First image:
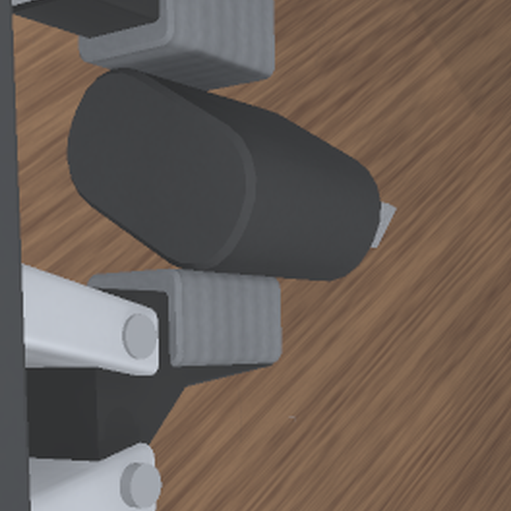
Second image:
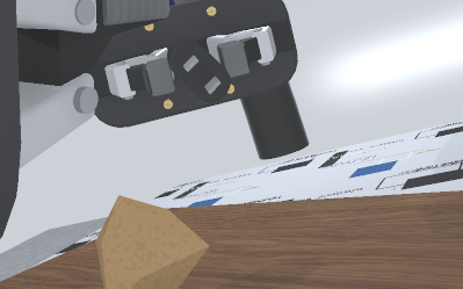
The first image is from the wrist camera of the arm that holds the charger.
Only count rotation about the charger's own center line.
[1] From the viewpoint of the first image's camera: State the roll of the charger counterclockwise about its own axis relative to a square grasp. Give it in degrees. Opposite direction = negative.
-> -32
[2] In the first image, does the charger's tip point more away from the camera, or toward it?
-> away
